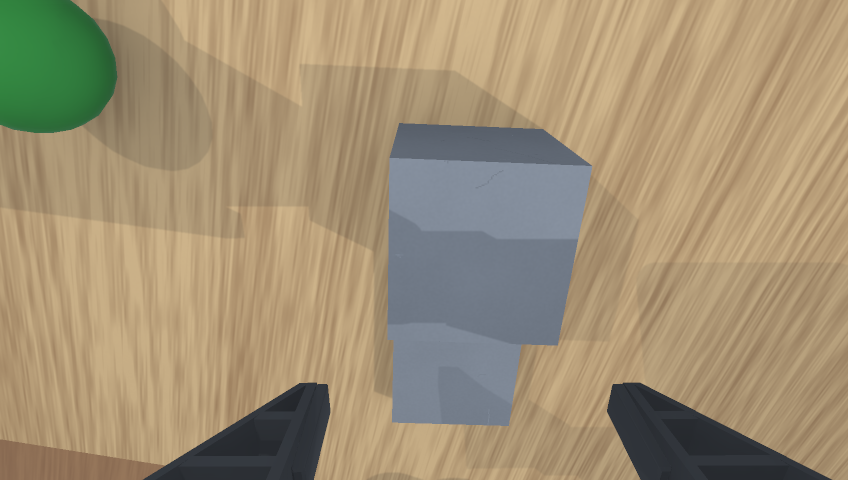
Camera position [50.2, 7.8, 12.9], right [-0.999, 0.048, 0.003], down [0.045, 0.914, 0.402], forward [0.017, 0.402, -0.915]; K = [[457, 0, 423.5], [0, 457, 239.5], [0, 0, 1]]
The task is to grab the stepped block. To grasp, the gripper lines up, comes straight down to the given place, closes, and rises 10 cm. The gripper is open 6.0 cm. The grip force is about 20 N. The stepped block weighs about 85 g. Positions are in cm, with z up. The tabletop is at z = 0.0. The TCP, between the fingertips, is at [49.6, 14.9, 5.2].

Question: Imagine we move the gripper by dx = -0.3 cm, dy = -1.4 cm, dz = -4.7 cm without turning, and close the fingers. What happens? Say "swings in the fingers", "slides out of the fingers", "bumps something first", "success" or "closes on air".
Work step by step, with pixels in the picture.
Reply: Open fingertips: [363, 247] and [566, 247]
Their height above the table: 0.6 cm
Way in: clear.
The fingers overlap it by 3.5 cm from their tips.
Width at the pads: 3.9 cm
Once gripped, the pads press on it head-on.
Weight: about 85 g
Center of mass: [466, 263], 0.0 cm horizontally from the middle of where it's gripped
The pads can hold that.
Answer: success

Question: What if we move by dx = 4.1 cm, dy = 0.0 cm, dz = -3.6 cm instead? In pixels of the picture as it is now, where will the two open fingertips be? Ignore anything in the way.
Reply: [209, 313] and [418, 313]
